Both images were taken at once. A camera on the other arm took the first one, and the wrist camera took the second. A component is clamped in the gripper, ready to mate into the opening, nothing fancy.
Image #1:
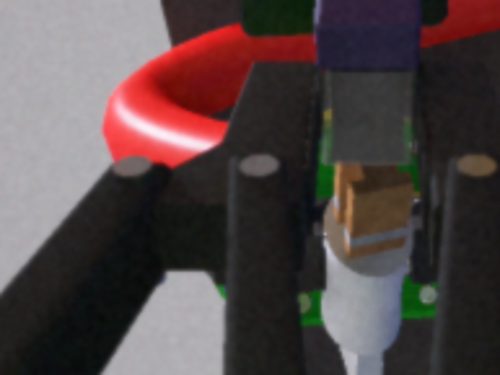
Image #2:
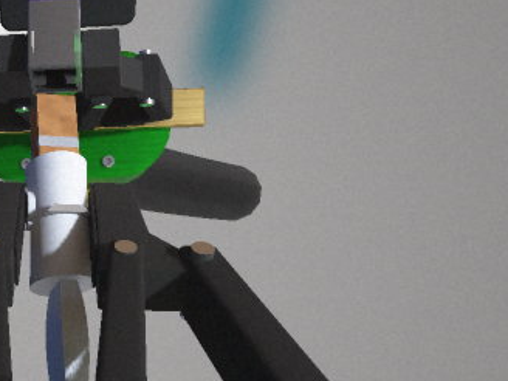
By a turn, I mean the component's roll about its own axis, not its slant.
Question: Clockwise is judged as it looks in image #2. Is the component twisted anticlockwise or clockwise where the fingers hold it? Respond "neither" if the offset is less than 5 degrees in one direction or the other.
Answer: Clockwise
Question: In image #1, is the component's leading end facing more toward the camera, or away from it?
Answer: Toward
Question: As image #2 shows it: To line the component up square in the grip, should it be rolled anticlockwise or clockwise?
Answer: Anticlockwise
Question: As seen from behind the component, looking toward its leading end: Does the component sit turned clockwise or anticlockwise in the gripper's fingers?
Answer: Clockwise
